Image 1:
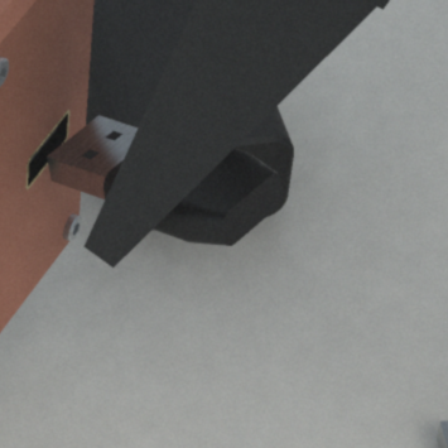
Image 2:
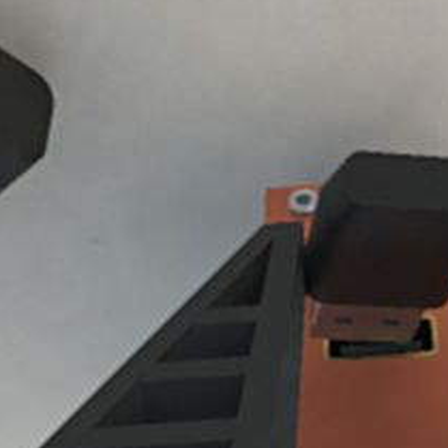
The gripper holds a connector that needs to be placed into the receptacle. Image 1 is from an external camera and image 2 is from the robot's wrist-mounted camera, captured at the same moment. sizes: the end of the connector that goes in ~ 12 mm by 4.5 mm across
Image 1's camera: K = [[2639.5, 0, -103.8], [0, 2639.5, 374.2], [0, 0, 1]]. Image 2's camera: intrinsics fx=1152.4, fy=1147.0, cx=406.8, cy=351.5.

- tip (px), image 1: (74, 147)
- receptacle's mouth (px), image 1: (47, 149)
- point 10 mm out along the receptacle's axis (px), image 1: (109, 172)
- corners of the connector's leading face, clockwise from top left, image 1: (45, 155), (98, 114), (103, 139), (50, 181)
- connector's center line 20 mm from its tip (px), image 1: (182, 184)
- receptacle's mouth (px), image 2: (380, 338)
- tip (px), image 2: (359, 323)
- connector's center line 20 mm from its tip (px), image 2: (390, 244)
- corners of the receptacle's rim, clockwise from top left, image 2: (327, 325), (431, 317), (434, 351), (328, 359)
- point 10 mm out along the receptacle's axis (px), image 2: (374, 285)
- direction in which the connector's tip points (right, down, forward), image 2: [-0.19, 0.38, 0.90]
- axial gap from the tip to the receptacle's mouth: 0.0032 m
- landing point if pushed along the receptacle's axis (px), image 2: (361, 339)
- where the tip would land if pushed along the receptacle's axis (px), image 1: (54, 140)

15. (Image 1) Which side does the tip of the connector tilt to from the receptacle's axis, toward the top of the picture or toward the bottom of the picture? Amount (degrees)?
1° down

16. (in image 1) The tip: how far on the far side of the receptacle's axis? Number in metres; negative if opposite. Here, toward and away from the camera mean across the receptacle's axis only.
0.0016

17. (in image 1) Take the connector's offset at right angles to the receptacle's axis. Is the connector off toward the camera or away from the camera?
away from the camera

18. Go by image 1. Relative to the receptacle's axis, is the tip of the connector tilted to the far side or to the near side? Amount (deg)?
19° to the far side

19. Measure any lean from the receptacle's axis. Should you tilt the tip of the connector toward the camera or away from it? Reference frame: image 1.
toward

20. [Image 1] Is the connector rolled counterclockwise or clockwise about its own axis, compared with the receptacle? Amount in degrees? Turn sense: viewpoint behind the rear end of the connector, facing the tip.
0°

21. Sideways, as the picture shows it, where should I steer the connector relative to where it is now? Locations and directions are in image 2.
Further right

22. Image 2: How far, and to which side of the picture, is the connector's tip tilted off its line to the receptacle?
12° to the left
